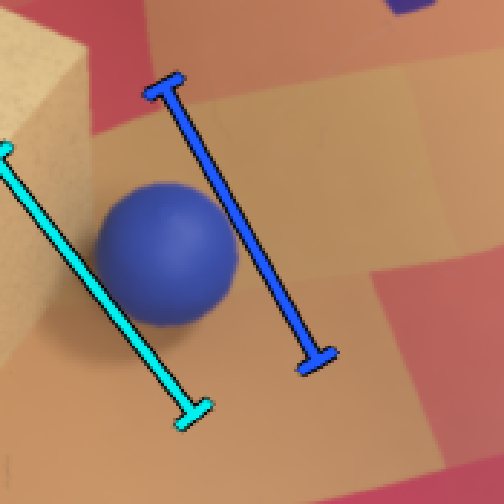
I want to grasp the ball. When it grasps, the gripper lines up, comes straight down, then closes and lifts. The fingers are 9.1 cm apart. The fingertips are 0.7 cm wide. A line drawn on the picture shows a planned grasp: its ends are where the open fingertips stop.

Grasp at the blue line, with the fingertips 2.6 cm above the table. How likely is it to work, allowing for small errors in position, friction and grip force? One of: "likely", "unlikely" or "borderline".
unlikely
